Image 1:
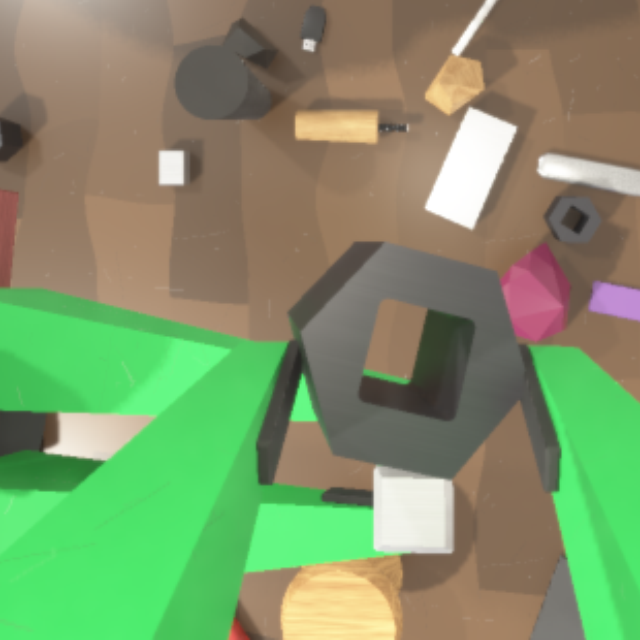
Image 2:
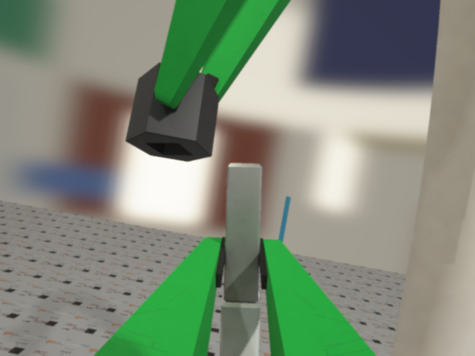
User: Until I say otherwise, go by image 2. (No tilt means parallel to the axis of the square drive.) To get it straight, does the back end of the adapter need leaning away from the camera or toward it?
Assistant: Toward the camera
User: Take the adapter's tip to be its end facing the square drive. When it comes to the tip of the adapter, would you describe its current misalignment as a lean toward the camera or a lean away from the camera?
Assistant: Toward
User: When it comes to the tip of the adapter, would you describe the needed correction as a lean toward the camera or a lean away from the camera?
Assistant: Away
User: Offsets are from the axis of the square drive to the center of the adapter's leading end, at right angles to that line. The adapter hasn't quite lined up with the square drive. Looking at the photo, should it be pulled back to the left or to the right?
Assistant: It should be pulled back to the right.
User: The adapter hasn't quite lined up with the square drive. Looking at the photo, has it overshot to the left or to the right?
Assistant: It has overshot to the left.
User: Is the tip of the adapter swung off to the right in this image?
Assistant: No.
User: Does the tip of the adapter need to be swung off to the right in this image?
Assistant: Yes.
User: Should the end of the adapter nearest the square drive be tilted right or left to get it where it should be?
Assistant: right
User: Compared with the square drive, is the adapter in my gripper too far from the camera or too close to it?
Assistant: It's too close to the camera.
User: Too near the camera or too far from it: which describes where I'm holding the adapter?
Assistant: Too near the camera.
